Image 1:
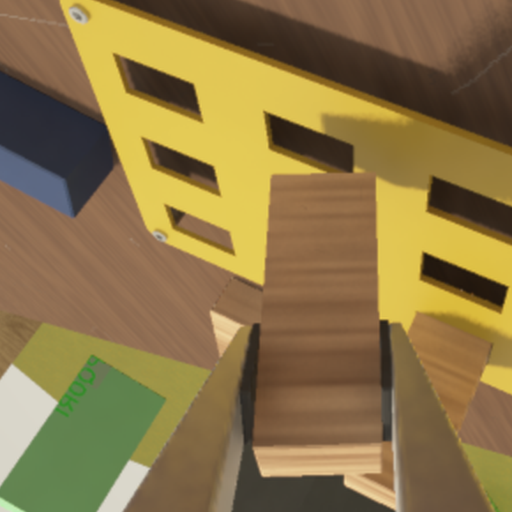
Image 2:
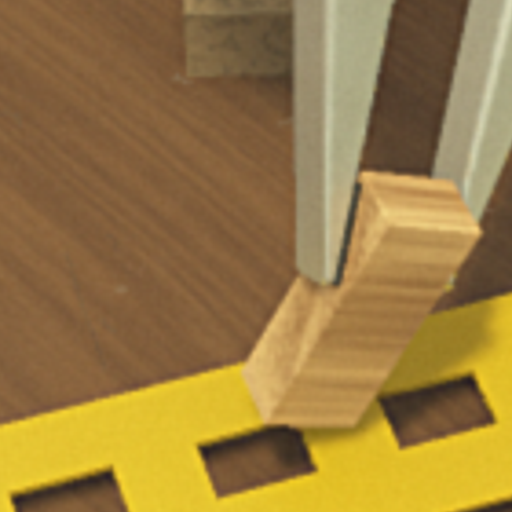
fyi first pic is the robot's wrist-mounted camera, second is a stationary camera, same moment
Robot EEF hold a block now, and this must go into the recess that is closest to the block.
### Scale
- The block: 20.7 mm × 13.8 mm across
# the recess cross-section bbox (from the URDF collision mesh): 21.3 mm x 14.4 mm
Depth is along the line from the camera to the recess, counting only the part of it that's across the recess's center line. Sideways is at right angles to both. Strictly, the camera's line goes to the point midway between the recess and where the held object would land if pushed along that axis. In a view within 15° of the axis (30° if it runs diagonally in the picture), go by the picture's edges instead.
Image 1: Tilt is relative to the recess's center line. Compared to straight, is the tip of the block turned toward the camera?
No

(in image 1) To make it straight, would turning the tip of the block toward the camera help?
Yes

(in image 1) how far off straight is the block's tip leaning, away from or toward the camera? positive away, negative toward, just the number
+11°

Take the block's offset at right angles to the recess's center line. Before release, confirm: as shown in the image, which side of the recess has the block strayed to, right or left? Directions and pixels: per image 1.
Right

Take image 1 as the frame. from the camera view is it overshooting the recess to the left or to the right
to the right

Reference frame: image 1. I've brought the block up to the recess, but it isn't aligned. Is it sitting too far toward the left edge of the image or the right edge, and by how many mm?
The right edge, 7.7 mm

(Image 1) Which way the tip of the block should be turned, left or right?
It should be turned to the right.

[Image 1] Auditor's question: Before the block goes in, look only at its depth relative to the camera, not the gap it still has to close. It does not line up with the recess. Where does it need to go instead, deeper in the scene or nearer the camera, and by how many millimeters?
Deeper in the scene, 6.3 mm

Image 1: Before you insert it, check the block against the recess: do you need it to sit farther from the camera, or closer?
Farther
